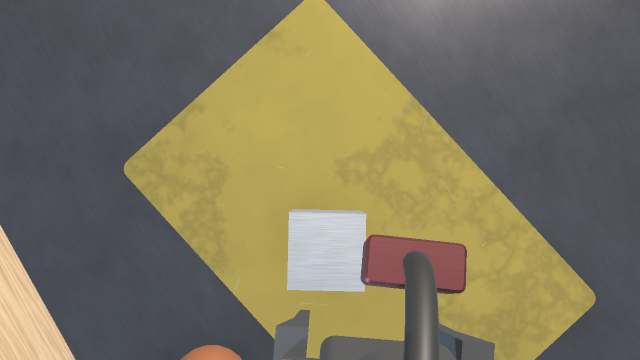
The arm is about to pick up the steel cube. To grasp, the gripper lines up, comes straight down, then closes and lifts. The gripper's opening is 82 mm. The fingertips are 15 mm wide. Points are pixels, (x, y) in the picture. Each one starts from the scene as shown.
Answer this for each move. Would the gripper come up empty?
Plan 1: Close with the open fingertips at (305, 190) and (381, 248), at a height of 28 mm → Yes.
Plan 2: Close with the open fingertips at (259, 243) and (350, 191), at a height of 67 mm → Yes.
